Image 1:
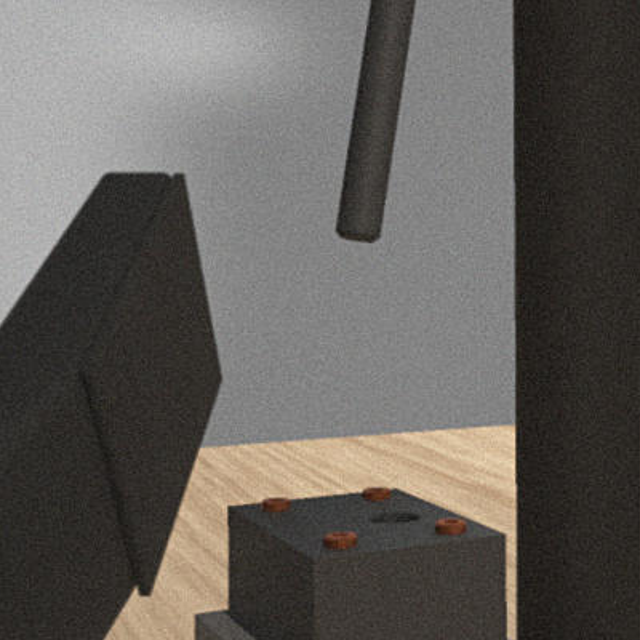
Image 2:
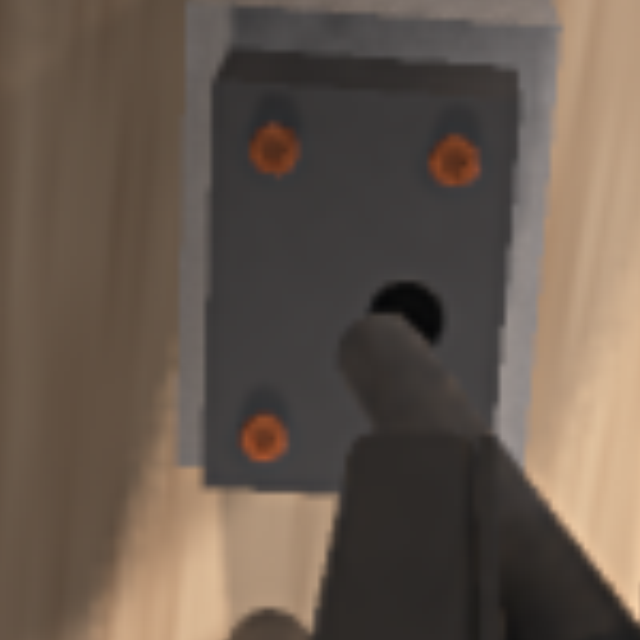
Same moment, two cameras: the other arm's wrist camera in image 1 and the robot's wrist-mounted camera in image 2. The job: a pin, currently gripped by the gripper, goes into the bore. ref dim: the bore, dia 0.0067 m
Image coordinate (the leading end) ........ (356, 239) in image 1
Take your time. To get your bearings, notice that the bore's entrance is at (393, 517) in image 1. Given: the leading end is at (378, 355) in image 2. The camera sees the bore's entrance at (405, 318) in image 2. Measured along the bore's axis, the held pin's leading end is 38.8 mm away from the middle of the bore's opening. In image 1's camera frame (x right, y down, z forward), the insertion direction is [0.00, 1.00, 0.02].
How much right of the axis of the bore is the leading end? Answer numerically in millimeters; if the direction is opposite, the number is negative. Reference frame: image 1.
-4.9
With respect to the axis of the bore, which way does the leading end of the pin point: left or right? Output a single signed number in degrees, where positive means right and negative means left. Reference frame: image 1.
-8.8
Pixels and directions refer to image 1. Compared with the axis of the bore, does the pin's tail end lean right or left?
right
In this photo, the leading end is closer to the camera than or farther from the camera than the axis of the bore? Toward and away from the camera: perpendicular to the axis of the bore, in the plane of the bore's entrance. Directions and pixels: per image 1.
farther
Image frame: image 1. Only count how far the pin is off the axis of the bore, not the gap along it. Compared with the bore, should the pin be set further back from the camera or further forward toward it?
Further forward
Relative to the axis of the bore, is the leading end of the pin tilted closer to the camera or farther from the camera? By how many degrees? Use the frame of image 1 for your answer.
closer, 6.9°
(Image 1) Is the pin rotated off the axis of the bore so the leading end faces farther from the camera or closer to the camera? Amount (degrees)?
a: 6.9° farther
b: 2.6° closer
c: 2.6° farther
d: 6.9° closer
d
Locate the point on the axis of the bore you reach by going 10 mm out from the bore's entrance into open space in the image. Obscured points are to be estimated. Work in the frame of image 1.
(393, 446)
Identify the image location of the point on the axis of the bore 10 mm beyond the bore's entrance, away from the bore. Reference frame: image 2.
(403, 351)
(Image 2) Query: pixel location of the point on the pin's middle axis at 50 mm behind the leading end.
(536, 589)
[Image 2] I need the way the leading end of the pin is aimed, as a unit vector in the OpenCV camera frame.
[-0.19, -0.33, 0.92]
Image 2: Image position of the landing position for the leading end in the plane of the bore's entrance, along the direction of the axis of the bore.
(388, 225)
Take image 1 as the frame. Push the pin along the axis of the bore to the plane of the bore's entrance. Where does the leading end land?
(358, 508)
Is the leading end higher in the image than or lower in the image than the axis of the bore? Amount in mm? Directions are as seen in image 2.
higher, 8.4 mm
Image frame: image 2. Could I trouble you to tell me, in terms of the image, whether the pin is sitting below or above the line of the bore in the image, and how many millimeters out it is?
Above, 8.4 mm
